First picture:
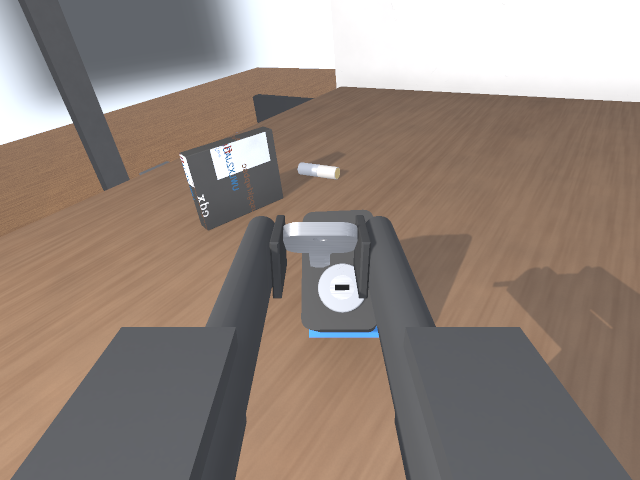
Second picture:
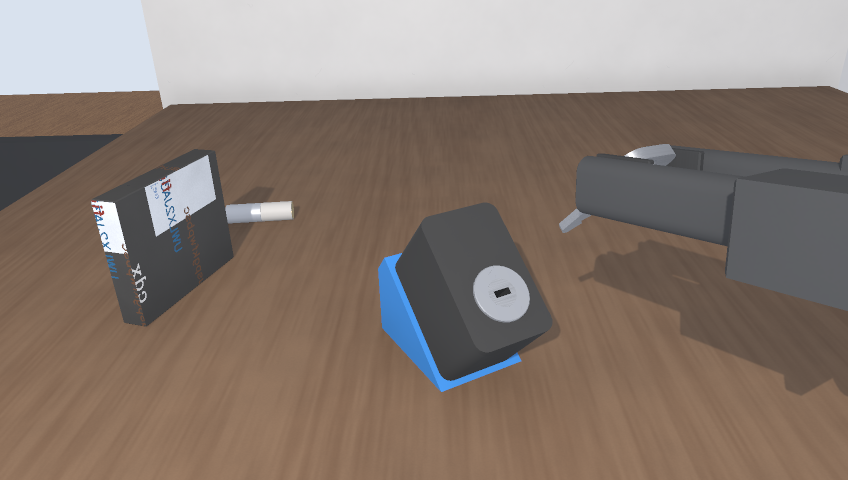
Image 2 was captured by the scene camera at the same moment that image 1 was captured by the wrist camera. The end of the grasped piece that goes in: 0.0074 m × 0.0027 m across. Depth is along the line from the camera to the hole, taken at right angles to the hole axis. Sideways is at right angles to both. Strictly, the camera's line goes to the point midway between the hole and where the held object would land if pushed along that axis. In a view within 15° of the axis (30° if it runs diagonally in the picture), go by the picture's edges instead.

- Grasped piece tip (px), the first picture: (320, 264)
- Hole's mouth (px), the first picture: (342, 287)
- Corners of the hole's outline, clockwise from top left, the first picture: (334, 284), (349, 284), (349, 290), (334, 290)
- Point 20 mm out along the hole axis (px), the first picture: (339, 281)
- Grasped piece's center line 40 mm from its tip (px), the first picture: (320, 236)
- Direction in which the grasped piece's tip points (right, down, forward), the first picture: [0.00, 0.27, 0.96]
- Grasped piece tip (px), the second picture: (563, 229)
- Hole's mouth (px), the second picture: (502, 292)
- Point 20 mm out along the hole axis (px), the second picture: (522, 274)
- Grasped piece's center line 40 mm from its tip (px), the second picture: (639, 165)
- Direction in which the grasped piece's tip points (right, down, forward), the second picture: [-0.39, 0.47, 0.79]
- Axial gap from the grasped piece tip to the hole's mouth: 62 mm
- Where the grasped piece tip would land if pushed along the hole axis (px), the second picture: (495, 294)
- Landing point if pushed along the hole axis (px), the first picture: (334, 287)
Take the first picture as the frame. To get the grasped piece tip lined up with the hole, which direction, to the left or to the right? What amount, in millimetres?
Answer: Right, 4 mm
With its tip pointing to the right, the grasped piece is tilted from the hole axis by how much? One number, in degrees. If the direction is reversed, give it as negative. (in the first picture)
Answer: -7.4
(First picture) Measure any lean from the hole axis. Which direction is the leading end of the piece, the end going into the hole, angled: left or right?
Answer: left
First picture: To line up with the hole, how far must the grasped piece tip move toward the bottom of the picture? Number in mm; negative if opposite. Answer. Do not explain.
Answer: 0
